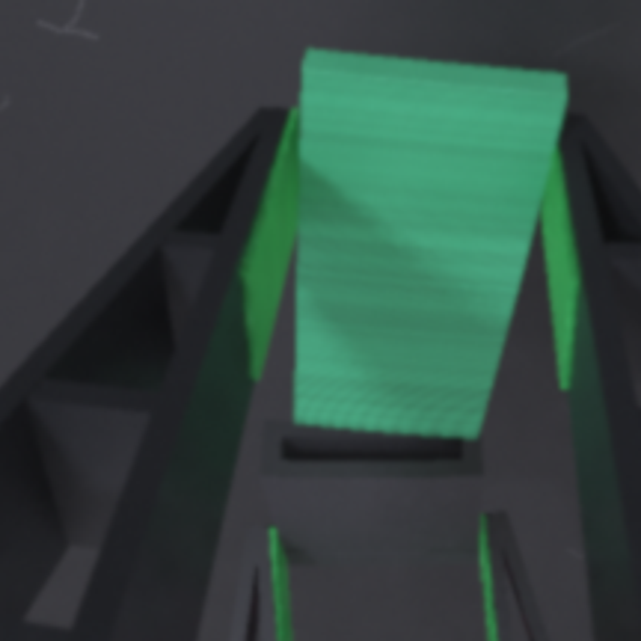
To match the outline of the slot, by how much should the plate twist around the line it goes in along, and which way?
Anticlockwise, 3°.

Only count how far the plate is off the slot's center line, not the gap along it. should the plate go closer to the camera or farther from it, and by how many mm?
closer to the camera, 1.4 mm

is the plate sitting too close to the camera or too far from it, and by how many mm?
too far from the camera, 1.4 mm

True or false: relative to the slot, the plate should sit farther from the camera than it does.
False

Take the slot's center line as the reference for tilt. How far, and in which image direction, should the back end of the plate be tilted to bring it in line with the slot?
6° to the left

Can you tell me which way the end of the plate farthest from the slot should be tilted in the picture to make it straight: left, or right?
Left

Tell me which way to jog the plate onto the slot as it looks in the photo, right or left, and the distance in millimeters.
Left, 2.8 millimeters

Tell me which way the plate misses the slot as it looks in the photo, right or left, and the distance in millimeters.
Right, 2.8 millimeters
